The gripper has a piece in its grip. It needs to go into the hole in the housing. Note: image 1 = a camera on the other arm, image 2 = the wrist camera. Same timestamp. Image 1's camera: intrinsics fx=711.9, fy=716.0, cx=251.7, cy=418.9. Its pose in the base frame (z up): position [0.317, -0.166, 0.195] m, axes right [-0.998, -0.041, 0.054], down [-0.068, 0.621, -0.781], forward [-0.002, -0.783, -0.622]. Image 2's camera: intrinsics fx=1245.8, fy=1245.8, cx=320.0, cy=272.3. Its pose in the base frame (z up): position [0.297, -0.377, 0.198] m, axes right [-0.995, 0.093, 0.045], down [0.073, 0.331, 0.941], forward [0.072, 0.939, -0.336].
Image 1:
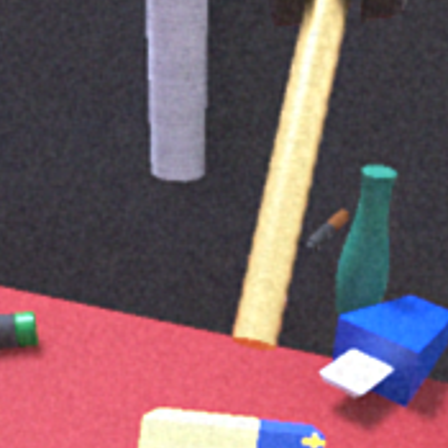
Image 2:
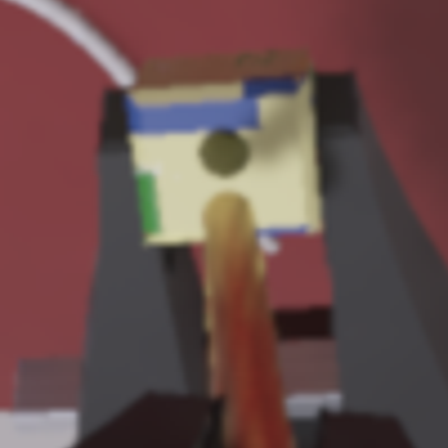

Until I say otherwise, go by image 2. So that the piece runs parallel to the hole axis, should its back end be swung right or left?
Left
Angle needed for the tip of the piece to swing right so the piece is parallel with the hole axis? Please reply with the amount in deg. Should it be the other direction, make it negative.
7
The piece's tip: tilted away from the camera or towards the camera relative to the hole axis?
Towards
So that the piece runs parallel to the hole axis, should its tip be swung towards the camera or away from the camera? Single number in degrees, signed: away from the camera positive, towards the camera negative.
2
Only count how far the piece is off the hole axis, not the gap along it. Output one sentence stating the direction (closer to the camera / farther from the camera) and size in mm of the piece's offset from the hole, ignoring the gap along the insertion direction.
The piece is 3.8 mm farther from the camera.
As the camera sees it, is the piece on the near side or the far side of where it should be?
the far side
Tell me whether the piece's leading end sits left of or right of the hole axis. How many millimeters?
2.1 mm right
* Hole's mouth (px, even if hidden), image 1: (239, 431)
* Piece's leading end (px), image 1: (253, 343)
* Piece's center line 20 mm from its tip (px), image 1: (284, 202)
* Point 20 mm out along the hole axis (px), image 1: (254, 292)
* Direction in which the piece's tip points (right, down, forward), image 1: [-0.21, 0.97, -0.11]
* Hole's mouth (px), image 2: (224, 153)
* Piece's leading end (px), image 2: (228, 215)
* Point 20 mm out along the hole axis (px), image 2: (211, 204)
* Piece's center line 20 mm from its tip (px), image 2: (237, 290)
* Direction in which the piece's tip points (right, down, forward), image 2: [-0.11, -0.42, 0.90]
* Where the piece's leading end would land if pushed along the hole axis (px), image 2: (234, 186)
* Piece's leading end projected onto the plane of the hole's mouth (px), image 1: (244, 426)
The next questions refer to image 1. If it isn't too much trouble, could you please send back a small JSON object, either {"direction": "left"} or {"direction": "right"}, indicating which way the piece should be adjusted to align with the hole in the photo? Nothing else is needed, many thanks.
{"direction": "left"}
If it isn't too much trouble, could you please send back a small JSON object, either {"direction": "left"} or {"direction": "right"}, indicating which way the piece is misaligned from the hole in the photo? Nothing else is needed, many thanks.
{"direction": "right"}
